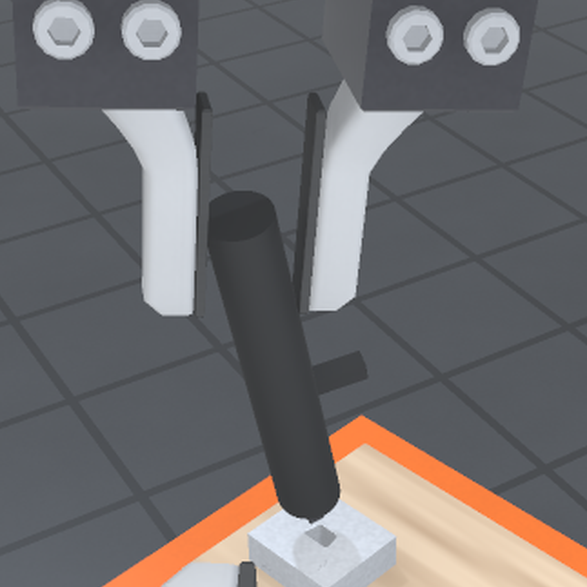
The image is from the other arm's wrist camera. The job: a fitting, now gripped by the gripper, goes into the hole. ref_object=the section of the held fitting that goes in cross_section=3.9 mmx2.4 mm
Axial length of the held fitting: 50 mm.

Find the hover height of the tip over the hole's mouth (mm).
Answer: 3.2 mm
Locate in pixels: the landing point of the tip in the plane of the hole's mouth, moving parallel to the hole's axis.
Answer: (314, 529)
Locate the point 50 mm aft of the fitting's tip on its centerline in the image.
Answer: (238, 217)
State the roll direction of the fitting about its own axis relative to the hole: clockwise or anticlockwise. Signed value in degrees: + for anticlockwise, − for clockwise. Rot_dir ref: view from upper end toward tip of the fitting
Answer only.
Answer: -28
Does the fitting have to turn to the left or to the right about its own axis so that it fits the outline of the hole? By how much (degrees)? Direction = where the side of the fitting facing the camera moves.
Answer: Right, 28°
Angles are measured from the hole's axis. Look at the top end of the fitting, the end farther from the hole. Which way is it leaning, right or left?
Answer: Left
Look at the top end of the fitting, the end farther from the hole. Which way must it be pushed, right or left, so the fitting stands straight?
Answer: Right
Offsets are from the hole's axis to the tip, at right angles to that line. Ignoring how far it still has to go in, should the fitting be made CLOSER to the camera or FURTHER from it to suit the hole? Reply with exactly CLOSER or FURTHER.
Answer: CLOSER
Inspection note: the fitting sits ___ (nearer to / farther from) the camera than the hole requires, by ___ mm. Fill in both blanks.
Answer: Farther from, 1.2 mm
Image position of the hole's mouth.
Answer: (321, 534)
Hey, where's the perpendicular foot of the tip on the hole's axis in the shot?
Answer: (321, 518)
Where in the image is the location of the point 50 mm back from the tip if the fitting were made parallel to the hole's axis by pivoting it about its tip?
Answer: (303, 195)
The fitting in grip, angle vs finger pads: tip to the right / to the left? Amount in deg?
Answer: Right, 16°
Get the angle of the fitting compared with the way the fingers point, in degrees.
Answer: 16°
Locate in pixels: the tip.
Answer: (313, 512)
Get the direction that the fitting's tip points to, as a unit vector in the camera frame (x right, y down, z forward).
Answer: [0.16, 0.74, 0.65]
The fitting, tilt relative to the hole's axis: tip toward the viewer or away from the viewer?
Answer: Away
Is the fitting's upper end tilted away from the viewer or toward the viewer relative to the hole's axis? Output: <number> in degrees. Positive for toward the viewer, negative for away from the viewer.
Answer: 4
